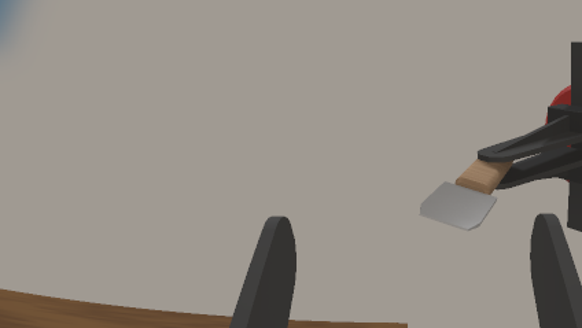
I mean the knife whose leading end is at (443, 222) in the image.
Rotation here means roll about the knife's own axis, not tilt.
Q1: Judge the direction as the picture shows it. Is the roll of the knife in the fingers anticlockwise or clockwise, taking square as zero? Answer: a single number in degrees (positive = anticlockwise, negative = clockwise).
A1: -14
